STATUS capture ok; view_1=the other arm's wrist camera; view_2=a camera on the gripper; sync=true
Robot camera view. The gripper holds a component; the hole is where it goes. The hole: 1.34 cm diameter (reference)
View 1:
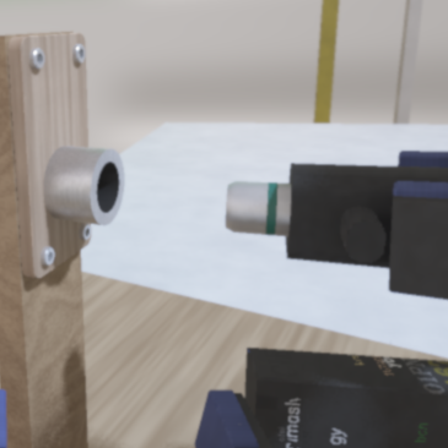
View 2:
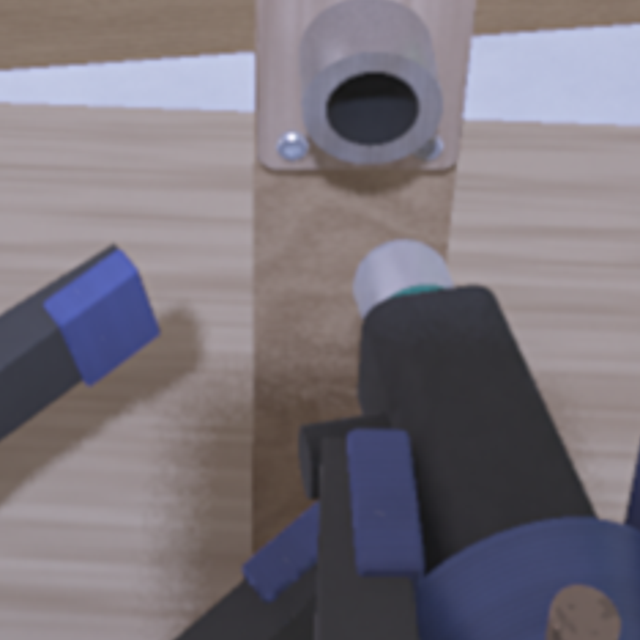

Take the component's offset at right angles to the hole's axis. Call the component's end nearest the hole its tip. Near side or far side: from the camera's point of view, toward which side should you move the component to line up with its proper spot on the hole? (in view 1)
Near side

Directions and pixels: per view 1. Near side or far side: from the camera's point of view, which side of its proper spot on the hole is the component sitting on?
Far side

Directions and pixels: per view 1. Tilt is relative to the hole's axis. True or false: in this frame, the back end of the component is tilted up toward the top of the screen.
True

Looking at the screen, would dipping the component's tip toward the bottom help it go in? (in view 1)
No

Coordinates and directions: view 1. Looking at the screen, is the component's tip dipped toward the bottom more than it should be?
Yes

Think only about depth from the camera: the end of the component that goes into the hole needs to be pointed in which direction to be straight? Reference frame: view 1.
Away from the camera

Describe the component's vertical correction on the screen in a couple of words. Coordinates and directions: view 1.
Move it up

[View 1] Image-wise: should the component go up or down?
Up

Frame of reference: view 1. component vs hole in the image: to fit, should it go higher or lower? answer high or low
high
